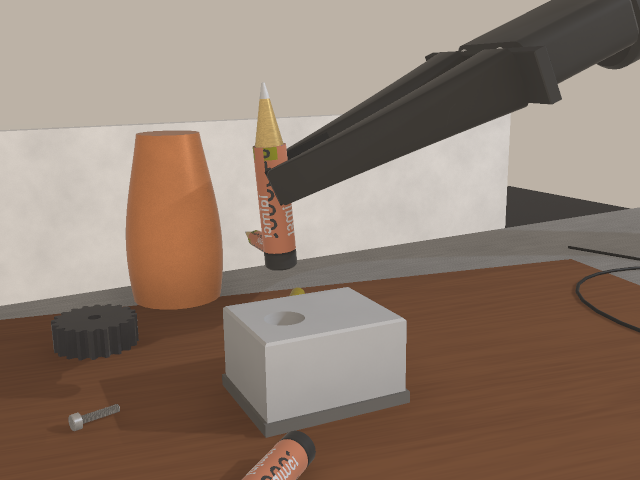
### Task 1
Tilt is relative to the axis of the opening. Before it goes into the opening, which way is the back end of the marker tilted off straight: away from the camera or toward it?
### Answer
The back end is tilted 1.7° toward the camera.
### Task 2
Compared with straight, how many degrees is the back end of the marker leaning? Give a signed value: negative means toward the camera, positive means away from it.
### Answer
-1.7°
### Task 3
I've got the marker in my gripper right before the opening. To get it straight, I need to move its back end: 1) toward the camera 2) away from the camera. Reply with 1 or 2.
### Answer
2
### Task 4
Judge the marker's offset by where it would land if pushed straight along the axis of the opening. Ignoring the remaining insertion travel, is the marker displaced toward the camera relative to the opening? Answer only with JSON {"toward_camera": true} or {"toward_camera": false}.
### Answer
{"toward_camera": false}
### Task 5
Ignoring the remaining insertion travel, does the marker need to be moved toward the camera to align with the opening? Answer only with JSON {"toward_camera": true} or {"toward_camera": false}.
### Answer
{"toward_camera": true}
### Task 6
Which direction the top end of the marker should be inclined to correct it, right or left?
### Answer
It should be inclined to the right.
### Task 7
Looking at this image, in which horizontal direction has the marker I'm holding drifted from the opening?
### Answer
To the left.
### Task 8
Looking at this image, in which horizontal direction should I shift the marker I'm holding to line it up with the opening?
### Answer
To the right.
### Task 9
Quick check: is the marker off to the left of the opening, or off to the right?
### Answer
It's off to the left.
